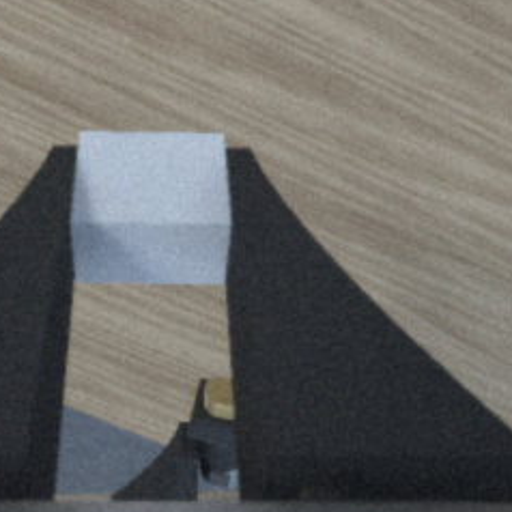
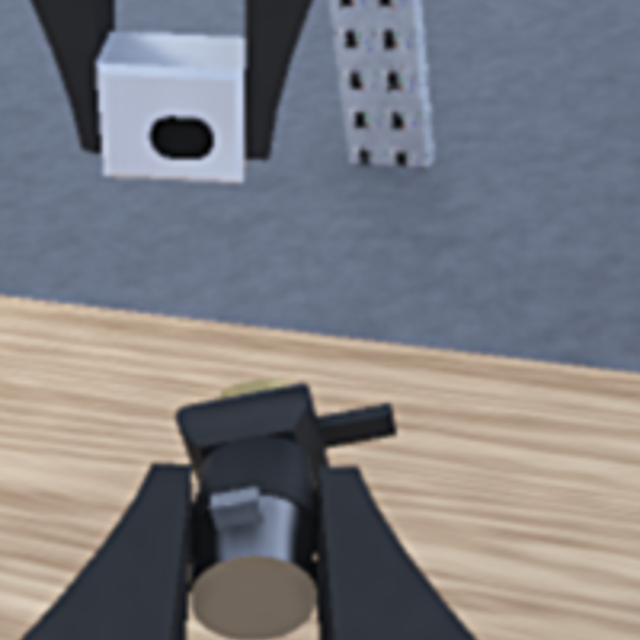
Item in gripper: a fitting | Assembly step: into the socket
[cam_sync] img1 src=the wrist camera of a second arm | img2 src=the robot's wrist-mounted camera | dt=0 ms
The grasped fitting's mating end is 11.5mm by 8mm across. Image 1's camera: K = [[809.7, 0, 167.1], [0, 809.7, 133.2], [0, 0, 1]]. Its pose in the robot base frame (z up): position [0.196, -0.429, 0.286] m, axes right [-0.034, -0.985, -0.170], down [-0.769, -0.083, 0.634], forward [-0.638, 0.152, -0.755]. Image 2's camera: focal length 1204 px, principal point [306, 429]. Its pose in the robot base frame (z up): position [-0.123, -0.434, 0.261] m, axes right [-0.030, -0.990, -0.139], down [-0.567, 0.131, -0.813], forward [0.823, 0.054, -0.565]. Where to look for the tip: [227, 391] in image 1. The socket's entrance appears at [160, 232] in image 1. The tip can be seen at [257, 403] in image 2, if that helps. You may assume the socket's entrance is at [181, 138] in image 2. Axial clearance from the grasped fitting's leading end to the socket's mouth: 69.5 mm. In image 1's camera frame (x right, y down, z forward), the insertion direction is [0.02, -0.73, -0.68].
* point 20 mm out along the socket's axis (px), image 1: [159, 296]
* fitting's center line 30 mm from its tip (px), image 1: [224, 450]
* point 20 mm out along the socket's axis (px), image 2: [168, 188]
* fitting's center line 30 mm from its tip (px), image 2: [254, 548]
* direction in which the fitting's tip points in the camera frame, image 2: [-0.02, -0.59, 0.81]
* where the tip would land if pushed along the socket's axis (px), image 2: [280, 178]
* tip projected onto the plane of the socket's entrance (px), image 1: [253, 205]

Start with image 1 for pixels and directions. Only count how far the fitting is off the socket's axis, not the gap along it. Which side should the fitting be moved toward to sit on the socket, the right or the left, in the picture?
left

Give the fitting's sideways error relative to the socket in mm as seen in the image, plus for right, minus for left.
+17.0 mm

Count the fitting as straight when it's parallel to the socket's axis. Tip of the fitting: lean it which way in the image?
Right

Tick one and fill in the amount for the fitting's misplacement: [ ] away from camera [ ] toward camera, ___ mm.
Away from camera, 8.8 mm

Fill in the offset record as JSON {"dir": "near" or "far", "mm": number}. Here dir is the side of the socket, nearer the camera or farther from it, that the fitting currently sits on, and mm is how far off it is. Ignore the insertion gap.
{"dir": "far", "mm": 8.8}

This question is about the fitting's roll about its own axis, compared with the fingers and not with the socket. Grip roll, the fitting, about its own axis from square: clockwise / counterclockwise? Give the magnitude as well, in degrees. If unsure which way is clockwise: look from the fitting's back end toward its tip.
counterclockwise, 14°

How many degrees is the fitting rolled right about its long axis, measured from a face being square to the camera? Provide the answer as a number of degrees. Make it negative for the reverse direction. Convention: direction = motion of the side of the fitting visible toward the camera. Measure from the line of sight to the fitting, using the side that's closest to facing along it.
-9

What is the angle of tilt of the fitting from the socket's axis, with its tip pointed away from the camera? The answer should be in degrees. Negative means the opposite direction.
1

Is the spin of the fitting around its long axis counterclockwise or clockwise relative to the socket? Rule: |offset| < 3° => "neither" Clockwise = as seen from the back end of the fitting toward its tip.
counterclockwise
